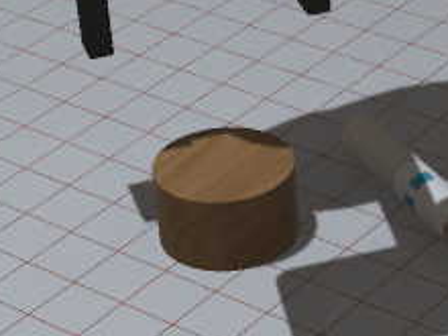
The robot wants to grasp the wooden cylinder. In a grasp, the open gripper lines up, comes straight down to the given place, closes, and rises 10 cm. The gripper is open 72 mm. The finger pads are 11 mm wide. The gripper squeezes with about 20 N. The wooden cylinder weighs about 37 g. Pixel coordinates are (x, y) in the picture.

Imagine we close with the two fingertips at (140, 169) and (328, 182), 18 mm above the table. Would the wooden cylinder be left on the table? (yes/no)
no
